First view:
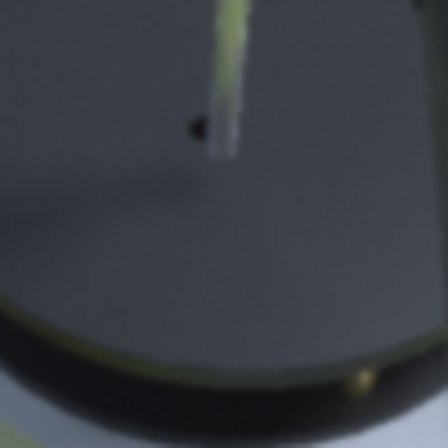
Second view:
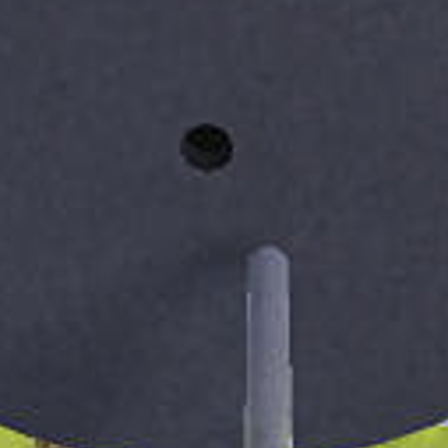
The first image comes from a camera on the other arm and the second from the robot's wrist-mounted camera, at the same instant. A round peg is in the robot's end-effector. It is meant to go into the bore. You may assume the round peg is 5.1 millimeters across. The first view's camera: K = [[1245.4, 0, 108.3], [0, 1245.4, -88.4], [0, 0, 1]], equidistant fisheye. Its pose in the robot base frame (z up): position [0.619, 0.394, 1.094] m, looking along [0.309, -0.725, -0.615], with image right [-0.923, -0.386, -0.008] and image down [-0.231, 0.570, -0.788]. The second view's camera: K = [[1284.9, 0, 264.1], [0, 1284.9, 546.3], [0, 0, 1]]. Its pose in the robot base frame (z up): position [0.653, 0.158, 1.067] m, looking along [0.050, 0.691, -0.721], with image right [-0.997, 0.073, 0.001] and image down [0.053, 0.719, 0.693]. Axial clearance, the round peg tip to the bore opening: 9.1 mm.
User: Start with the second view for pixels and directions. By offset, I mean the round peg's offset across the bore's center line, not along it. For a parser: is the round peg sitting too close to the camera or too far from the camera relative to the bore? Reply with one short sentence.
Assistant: It is too far from the camera.
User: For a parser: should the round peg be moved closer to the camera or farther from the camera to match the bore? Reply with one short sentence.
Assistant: It should be moved closer to the camera.
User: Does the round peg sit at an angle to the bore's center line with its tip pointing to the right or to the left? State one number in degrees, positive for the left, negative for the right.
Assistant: 0
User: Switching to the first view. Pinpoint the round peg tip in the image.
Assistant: (220, 150)
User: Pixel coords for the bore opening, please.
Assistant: (204, 128)
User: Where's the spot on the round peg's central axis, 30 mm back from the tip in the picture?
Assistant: (230, 32)
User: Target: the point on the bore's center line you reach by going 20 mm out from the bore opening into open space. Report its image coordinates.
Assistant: (209, 56)
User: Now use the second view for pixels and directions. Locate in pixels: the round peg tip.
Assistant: (267, 264)
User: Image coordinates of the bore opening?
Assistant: (207, 149)
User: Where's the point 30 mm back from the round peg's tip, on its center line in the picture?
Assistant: (268, 406)
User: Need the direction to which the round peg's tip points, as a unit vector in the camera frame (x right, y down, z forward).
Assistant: [0.00, -0.69, 0.72]
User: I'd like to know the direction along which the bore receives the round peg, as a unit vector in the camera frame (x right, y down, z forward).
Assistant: [0.00, -0.69, 0.72]
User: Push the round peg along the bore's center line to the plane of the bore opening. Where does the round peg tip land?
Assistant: (267, 228)
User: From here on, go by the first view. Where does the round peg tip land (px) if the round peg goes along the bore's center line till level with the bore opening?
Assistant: (218, 181)
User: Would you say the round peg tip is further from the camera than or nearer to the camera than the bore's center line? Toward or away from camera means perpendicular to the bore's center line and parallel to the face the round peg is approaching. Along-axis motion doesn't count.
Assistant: Nearer
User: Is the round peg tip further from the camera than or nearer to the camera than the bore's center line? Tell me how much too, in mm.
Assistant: Nearer, 13.3 mm
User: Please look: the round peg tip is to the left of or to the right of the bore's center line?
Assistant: Right
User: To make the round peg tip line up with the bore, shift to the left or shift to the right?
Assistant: Left
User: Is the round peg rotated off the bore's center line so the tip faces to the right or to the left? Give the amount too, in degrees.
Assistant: 0°
